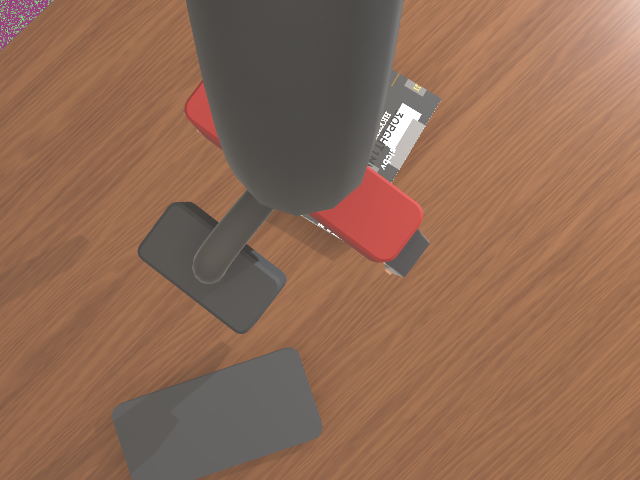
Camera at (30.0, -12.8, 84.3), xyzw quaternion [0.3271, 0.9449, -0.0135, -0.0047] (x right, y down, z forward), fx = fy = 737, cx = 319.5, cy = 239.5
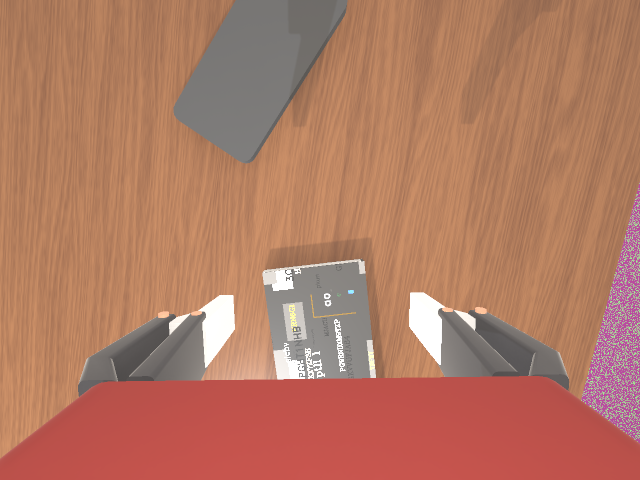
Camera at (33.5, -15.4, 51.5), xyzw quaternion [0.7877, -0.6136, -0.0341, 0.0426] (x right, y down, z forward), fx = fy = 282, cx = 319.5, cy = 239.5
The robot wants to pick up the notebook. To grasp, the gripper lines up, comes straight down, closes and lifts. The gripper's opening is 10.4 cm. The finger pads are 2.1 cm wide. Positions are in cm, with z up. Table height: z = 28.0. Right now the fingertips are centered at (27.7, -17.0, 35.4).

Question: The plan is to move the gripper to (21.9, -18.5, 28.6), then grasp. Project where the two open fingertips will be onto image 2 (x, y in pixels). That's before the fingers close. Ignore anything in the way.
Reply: (261, 351) and (382, 349)

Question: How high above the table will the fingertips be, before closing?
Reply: 0.6 cm

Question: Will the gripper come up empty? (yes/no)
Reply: no

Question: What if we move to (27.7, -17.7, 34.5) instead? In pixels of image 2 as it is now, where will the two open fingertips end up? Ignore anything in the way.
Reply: (248, 309) and (415, 307)

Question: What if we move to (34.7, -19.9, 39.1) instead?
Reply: (307, 209) and (544, 206)
